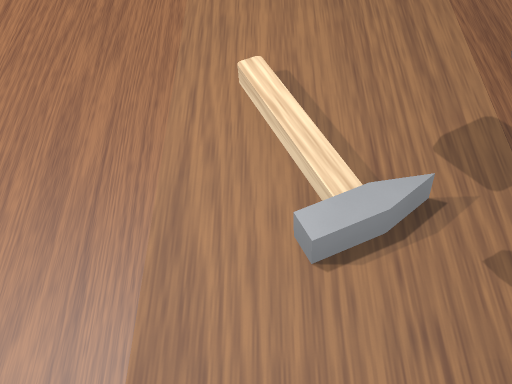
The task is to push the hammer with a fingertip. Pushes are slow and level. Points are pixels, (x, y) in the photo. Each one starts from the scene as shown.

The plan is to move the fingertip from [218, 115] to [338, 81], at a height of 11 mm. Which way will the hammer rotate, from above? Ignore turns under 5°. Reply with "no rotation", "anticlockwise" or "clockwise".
clockwise

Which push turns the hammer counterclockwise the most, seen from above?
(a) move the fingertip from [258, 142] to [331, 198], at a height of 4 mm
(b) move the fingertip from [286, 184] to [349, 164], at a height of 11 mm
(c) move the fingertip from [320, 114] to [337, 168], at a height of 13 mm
(c)

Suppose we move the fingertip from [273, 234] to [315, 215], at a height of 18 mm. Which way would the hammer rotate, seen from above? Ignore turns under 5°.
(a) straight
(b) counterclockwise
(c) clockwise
a

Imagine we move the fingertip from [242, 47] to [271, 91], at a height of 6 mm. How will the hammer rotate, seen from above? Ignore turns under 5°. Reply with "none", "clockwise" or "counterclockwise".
none

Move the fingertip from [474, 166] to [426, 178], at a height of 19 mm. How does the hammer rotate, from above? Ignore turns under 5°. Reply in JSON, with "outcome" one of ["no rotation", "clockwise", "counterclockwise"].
{"outcome": "no rotation"}
